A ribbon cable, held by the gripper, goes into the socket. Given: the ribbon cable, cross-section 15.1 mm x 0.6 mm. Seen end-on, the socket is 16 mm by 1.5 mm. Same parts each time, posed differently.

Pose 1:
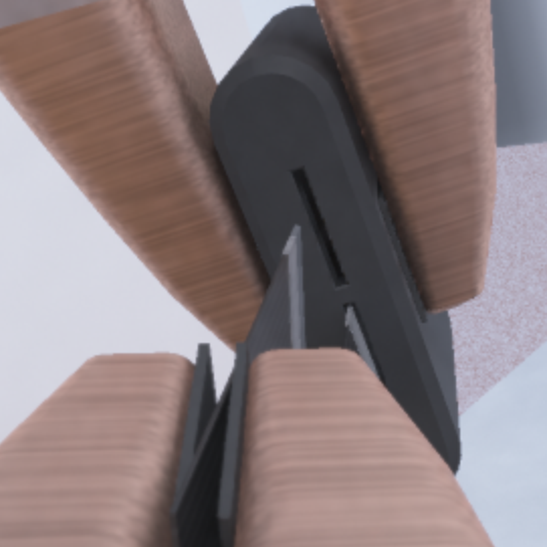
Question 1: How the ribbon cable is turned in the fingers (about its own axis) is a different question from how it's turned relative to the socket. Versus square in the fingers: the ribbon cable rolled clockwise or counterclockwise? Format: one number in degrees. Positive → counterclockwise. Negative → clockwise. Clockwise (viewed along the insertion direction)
0
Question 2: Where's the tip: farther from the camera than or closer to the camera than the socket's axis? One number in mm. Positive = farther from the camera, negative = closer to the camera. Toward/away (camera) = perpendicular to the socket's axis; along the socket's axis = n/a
0
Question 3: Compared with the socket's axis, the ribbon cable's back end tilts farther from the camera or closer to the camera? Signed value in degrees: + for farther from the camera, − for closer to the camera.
-1
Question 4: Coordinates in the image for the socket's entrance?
(319, 230)
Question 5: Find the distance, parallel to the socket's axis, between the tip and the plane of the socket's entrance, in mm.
23 mm

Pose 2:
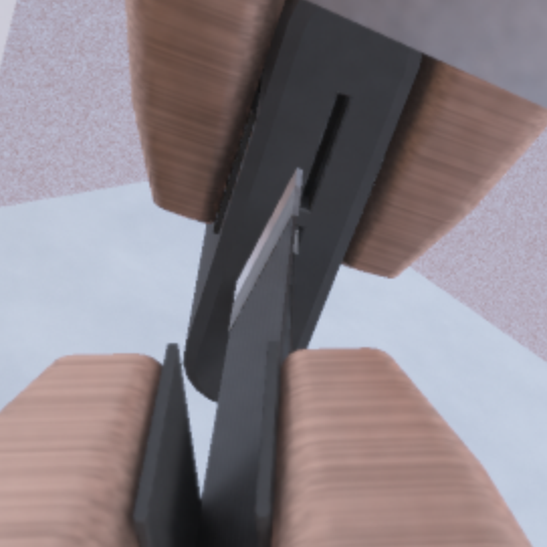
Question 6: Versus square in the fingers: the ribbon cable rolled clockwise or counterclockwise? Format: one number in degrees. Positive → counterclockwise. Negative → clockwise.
-28
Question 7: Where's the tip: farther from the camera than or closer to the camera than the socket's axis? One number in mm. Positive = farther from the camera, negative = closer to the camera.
-3
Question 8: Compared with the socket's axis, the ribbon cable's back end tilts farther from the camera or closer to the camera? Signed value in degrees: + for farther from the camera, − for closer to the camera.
0
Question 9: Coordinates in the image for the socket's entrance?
(323, 154)
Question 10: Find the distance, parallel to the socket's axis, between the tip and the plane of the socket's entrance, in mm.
25 mm

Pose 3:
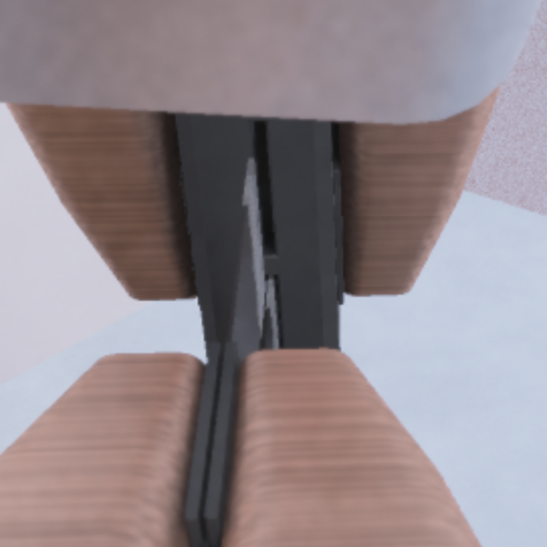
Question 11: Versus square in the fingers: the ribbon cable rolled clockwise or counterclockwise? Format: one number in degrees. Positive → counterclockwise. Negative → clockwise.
0
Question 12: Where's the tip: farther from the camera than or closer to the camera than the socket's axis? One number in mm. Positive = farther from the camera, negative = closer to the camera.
0
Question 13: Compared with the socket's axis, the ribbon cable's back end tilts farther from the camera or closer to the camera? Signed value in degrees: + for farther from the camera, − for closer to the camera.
0
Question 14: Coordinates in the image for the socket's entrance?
(263, 192)
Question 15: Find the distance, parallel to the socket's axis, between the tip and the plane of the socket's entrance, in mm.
7 mm

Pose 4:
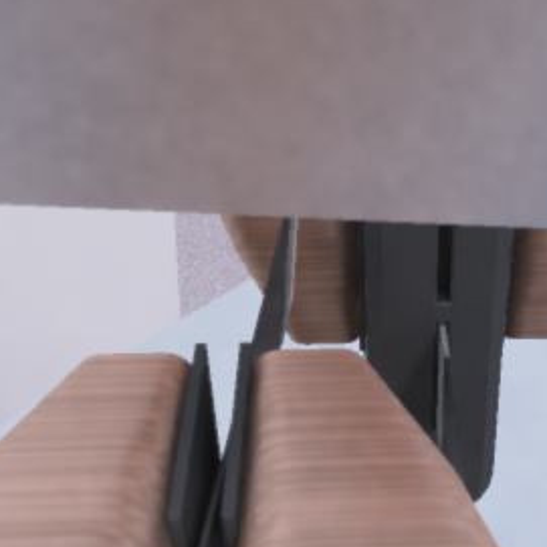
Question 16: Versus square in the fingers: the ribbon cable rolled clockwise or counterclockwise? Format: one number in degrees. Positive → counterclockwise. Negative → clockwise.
-6
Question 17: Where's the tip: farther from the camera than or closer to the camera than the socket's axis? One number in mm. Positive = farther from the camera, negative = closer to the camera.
-4
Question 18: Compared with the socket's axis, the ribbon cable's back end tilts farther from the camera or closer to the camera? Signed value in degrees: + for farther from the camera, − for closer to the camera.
-2
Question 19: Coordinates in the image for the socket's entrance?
(445, 241)
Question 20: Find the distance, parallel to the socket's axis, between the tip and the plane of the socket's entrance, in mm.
3 mm

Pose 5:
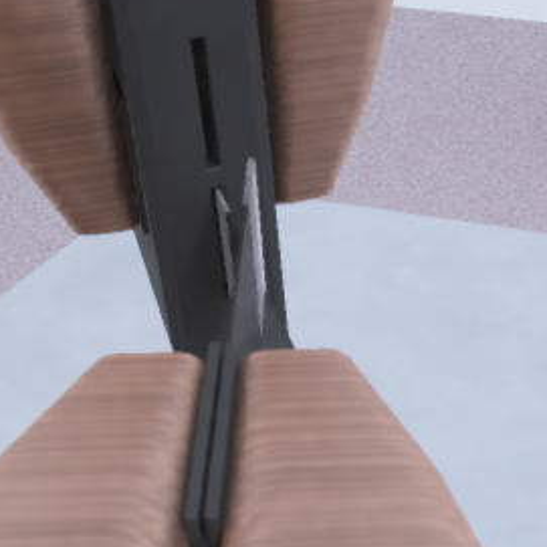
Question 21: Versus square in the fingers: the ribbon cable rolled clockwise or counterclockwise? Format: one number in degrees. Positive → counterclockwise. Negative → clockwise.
0
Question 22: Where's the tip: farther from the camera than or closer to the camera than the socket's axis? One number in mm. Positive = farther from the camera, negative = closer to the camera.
3
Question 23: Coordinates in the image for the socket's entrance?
(206, 106)
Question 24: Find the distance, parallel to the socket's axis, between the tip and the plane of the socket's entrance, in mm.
26 mm

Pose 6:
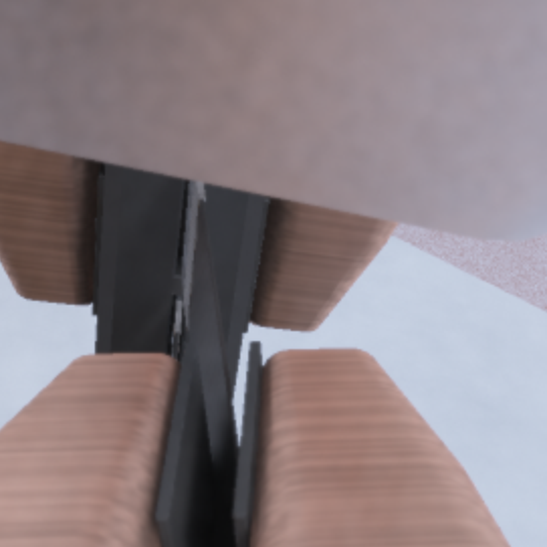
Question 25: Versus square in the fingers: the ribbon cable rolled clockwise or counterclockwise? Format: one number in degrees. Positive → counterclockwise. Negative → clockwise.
-11
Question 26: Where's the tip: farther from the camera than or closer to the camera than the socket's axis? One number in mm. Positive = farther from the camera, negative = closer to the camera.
0
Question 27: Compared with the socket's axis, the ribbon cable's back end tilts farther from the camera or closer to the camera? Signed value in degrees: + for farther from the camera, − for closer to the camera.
0
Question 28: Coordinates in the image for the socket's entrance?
(189, 211)
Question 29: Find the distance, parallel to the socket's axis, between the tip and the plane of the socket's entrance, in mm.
1 mm

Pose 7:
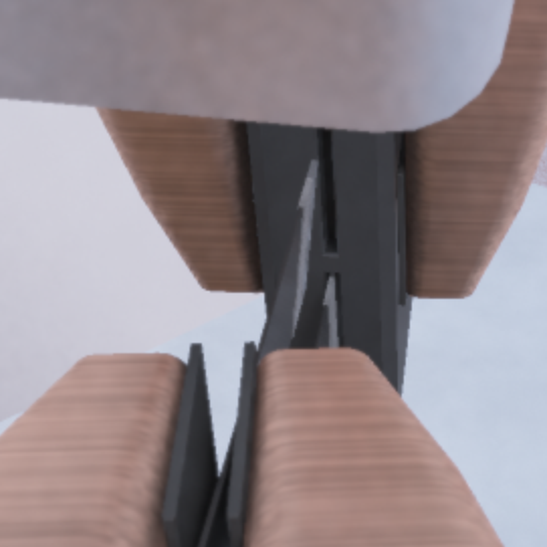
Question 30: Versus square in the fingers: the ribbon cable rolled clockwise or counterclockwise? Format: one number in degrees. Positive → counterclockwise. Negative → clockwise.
-8
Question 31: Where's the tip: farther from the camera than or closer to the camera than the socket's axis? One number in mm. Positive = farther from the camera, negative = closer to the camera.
-1
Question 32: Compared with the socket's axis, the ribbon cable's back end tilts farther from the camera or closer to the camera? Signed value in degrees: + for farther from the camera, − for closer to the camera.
0
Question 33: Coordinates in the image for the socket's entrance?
(327, 192)
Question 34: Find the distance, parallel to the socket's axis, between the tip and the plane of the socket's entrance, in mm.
11 mm
